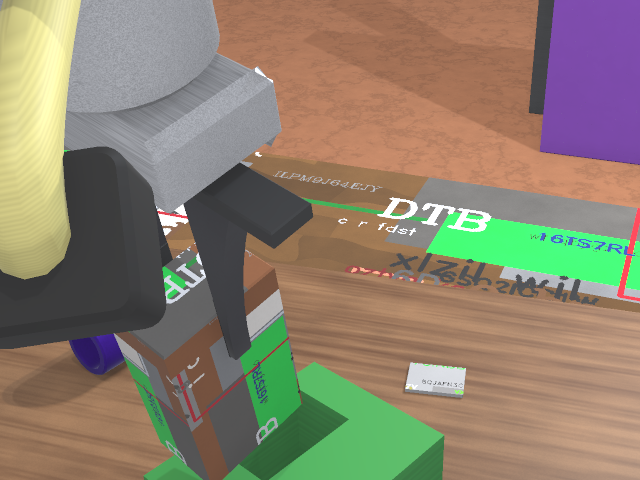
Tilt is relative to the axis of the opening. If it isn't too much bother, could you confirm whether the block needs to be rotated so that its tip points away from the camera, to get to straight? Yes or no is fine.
No

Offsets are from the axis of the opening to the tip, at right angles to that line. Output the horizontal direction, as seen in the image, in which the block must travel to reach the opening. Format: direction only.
right

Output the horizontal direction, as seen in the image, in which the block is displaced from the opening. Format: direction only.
left

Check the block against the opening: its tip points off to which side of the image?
Right

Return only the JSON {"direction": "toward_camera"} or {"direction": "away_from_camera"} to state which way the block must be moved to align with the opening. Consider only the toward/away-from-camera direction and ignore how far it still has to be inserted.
{"direction": "away_from_camera"}

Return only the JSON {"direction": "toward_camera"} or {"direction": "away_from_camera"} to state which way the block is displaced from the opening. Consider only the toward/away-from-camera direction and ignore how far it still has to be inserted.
{"direction": "toward_camera"}
